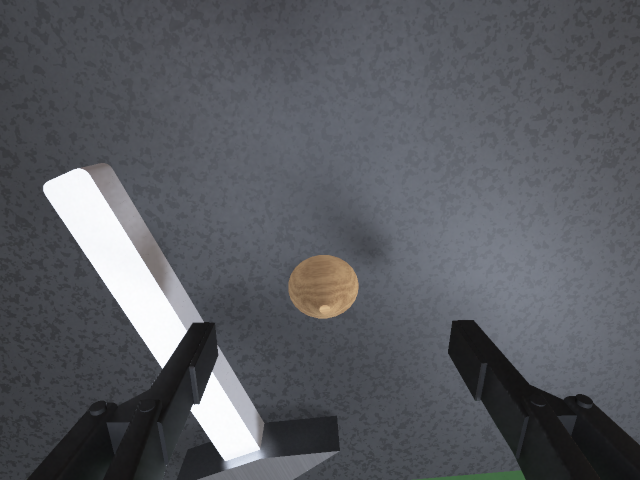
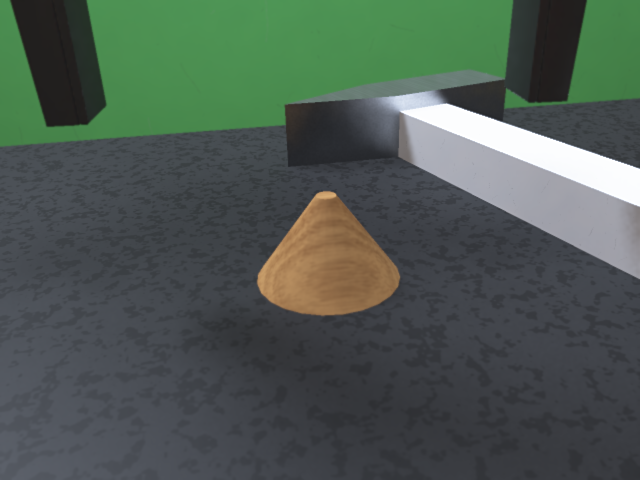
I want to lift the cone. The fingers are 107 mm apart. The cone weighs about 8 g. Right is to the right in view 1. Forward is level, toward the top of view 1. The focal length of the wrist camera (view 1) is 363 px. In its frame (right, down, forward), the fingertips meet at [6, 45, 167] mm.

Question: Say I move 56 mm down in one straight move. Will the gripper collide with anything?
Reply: Yes.

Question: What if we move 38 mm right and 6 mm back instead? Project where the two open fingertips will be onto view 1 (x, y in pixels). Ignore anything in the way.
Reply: [301, 348] and [528, 346]
